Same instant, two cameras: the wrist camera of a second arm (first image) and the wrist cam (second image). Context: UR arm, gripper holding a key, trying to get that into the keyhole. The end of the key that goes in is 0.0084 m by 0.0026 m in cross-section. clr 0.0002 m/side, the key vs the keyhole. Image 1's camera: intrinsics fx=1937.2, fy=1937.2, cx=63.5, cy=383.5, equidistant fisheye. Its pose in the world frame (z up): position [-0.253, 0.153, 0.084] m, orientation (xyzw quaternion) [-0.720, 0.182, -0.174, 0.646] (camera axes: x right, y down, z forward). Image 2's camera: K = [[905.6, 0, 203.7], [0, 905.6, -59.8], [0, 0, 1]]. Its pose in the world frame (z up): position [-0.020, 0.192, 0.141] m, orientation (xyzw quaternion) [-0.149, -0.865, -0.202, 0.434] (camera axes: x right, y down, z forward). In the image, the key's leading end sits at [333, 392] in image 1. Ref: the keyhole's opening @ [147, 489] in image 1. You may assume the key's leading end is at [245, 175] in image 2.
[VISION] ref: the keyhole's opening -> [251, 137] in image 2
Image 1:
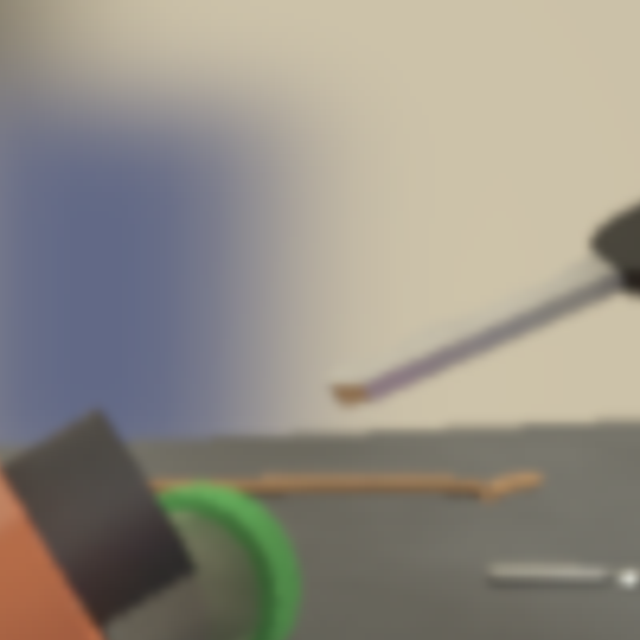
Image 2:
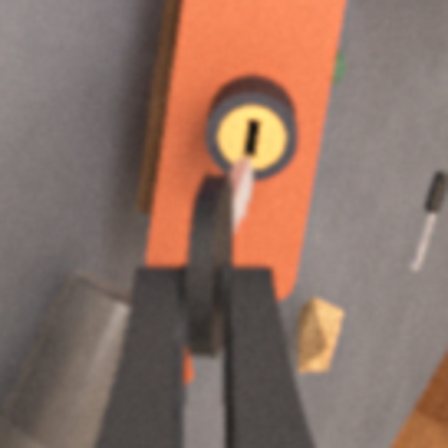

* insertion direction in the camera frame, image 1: [-0.86, 0.51, -0.05]
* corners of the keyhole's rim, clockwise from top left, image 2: [248, 117], [261, 120], [255, 157], [241, 155]
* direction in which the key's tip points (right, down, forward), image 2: [0.16, -0.03, 0.99]
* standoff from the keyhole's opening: 22.4 mm
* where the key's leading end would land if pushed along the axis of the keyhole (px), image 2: [247, 131]
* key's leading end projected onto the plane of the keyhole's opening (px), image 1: [155, 501]

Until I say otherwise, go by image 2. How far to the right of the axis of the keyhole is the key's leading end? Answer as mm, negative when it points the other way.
-1.1

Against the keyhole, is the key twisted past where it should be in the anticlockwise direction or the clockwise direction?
anticlockwise

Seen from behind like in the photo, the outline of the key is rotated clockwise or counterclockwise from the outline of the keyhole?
counterclockwise

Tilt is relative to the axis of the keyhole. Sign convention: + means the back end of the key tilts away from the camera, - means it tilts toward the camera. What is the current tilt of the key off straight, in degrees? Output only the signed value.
-8

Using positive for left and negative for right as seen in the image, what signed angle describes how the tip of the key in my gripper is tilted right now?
-6°

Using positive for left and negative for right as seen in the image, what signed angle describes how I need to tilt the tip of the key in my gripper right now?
6°

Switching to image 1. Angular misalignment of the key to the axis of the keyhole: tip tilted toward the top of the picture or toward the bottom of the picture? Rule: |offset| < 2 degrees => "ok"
up

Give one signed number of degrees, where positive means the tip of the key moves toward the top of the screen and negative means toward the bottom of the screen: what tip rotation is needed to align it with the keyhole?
-8
